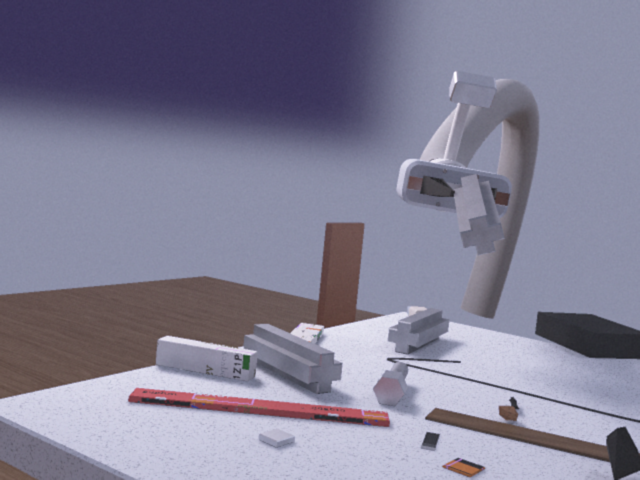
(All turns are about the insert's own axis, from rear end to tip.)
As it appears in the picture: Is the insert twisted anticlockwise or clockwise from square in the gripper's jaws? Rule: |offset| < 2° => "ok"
anticlockwise
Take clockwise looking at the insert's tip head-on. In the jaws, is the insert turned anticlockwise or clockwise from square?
anticlockwise
